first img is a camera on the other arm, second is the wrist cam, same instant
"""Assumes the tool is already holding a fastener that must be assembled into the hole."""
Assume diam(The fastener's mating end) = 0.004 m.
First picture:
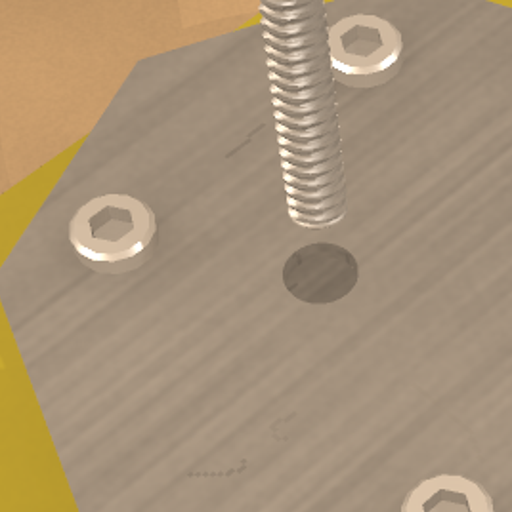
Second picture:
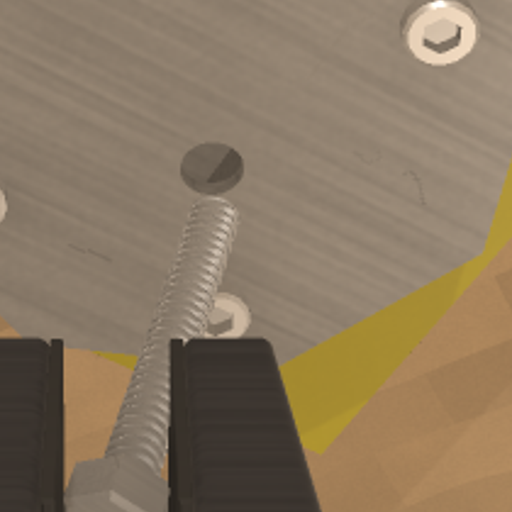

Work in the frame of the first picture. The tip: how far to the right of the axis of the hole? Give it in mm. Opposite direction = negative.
+0.6

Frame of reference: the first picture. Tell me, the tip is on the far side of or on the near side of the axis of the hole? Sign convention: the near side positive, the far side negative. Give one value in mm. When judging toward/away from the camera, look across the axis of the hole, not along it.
+0.2

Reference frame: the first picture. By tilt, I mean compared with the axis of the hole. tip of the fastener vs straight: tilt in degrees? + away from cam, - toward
-15°

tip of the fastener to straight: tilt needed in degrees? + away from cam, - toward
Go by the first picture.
+15°

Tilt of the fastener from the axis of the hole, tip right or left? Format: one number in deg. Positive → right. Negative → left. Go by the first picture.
-2

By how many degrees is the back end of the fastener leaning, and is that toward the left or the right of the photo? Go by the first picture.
2°, toward the right.
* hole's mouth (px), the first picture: [320, 273]
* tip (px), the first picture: [318, 212]
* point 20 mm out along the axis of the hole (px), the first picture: [283, 69]
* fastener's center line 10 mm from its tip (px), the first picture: [301, 79]
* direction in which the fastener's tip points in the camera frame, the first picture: [-0.01, 0.70, 0.72]
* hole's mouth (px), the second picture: [212, 168]
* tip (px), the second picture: [215, 213]
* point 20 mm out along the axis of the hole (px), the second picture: [224, 336]
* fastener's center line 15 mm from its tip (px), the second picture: [169, 353]
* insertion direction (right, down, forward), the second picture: [0.01, -0.49, 0.87]
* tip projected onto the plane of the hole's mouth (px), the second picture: [211, 162]
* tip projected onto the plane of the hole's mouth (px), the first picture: [329, 274]
